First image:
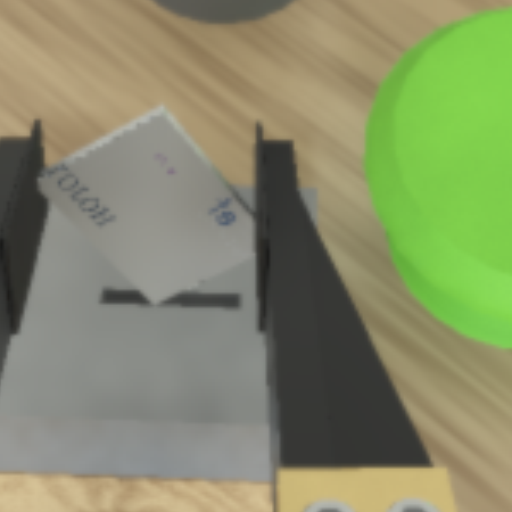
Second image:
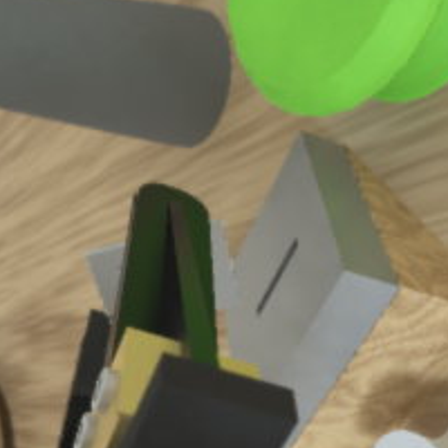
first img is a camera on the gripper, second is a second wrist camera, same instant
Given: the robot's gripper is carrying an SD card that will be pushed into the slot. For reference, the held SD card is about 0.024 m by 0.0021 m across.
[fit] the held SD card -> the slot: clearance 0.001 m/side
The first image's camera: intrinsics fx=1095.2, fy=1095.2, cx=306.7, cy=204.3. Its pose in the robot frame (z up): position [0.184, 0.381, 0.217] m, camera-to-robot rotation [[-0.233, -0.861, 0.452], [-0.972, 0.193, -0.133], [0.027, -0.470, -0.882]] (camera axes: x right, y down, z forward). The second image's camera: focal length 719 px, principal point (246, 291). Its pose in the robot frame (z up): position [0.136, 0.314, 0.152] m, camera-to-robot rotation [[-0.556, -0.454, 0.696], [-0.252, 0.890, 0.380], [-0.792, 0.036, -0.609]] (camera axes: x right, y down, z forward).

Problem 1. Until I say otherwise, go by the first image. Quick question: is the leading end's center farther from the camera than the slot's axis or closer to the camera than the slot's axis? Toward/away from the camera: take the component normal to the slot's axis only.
closer
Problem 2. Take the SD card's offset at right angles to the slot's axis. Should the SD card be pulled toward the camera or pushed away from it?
pushed
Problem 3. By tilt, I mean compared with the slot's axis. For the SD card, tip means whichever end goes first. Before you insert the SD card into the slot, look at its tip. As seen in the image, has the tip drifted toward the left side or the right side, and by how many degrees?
The right side, 33 degrees
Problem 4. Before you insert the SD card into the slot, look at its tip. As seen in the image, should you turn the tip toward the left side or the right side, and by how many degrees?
The left side, 33 degrees
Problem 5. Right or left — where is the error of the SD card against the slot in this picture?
Right
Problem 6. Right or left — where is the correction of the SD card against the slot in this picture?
Left
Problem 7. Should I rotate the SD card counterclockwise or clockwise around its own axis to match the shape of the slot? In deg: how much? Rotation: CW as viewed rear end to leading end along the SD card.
4° clockwise
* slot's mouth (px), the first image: (170, 298)
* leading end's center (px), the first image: (214, 272)
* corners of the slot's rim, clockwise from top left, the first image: (102, 288), (241, 294), (239, 308), (99, 303)
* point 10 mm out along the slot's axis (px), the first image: (168, 256)
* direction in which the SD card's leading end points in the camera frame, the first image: [0.50, 0.63, 0.59]
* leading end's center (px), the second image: (231, 262)
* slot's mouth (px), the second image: (276, 278)
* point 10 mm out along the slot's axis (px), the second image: (241, 268)
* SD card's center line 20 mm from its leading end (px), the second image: (149, 283)
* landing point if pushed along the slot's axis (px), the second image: (298, 282)
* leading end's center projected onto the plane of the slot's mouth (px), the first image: (215, 349)
